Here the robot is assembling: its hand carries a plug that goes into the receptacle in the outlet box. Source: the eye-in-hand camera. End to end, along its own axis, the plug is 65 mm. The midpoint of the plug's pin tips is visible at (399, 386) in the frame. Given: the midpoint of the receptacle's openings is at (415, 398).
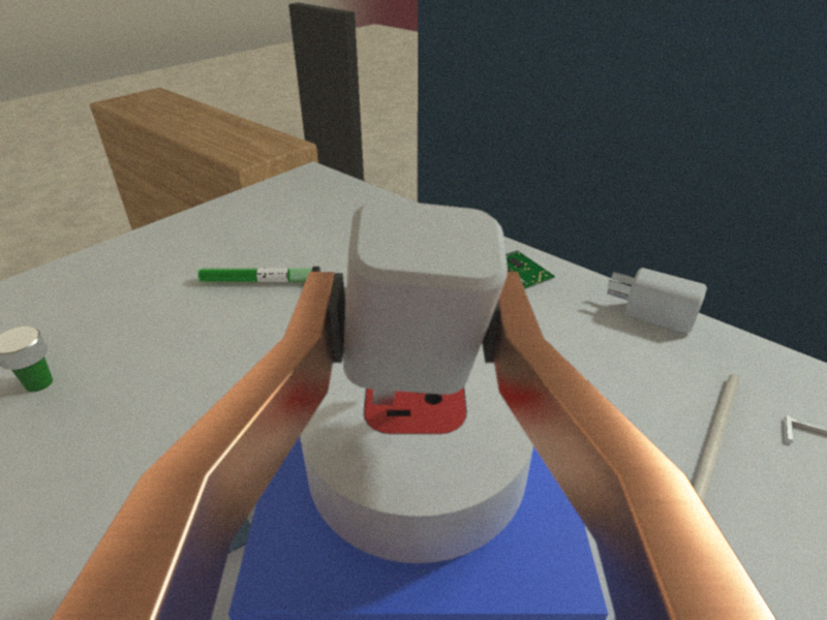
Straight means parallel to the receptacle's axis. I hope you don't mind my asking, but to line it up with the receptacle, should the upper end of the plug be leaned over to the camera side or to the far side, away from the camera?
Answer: Far side
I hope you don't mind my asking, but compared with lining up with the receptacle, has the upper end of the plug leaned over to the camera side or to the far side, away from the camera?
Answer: Camera side
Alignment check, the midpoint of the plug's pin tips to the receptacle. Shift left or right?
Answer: right
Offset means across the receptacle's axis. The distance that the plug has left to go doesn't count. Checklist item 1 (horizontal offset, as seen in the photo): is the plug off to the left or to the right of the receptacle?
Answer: Left
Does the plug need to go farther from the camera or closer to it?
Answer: Farther from the camera, by 2.3 mm.
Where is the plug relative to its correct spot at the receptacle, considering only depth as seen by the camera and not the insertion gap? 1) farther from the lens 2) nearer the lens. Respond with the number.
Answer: 2
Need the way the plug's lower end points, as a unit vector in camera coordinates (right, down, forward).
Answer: [-0.12, 0.62, 0.78]
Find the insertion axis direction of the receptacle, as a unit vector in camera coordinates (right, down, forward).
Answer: [0.00, 0.80, 0.60]
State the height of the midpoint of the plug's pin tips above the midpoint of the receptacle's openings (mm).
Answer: 7.5 mm
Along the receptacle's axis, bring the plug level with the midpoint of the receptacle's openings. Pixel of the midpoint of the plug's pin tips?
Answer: (400, 403)
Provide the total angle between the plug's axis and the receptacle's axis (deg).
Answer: 16°
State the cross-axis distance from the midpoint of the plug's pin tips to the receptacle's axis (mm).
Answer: 5.3 mm
